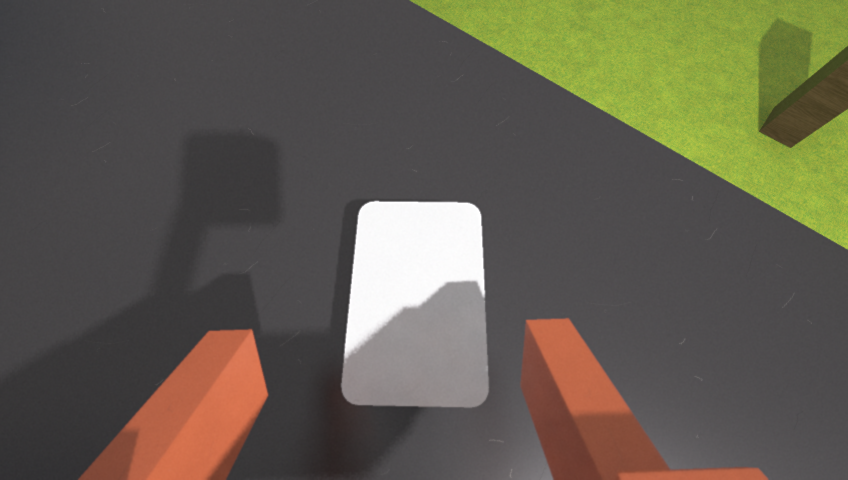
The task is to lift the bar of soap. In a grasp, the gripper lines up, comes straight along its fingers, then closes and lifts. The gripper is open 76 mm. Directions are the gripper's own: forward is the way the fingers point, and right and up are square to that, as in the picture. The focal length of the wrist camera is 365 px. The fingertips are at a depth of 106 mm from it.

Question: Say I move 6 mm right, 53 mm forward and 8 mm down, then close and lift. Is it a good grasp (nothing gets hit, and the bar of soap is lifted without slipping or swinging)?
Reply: Yes.

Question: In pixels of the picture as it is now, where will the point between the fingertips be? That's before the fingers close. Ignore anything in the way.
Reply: (415, 290)
